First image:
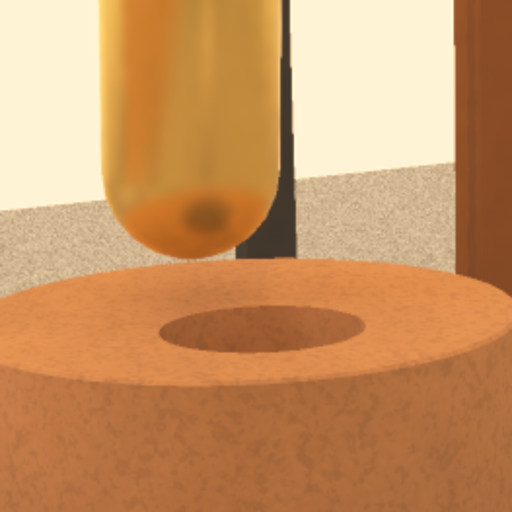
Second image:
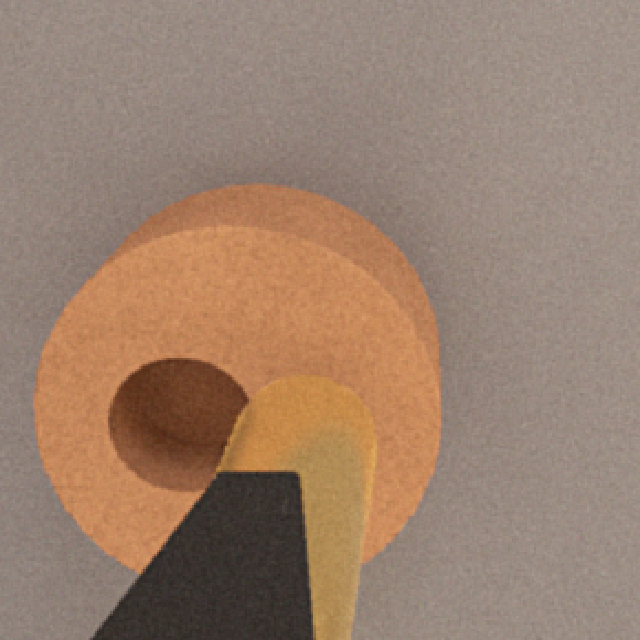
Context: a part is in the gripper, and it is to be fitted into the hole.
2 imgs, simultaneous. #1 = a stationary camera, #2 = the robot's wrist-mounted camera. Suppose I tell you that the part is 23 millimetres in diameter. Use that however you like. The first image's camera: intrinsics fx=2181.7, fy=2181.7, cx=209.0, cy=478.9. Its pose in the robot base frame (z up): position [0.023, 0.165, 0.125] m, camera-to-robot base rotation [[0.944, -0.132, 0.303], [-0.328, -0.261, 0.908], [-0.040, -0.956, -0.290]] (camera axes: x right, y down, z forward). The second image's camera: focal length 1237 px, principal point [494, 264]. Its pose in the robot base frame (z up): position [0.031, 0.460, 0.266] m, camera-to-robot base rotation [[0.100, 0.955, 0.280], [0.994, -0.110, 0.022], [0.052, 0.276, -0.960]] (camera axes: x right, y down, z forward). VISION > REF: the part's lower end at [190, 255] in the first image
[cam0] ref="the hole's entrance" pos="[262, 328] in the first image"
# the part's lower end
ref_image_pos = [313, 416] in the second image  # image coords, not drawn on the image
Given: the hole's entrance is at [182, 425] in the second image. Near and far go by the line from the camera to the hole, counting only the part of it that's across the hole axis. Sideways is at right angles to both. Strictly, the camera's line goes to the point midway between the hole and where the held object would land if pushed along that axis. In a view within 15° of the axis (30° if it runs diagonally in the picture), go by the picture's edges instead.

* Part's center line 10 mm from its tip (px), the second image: [306, 442]
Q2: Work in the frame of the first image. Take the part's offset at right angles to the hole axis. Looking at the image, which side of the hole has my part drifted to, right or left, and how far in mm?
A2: Left, 8.6 mm
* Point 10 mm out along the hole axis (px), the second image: [171, 450]
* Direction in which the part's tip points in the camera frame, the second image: [-0.03, -0.31, 0.95]
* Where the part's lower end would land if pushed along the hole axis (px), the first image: [192, 294]
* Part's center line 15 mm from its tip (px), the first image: [190, 140]
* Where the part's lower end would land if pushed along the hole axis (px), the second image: [315, 404]
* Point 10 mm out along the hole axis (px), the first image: [259, 246]
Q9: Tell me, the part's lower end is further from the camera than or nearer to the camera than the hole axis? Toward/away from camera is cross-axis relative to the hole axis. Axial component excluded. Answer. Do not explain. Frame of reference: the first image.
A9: Further
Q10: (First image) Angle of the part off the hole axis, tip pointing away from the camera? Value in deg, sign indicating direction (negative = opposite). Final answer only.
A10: 1
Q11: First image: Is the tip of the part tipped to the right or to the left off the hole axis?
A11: Left
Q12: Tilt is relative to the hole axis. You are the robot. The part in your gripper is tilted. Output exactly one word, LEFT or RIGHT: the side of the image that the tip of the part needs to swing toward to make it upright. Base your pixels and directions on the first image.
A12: RIGHT
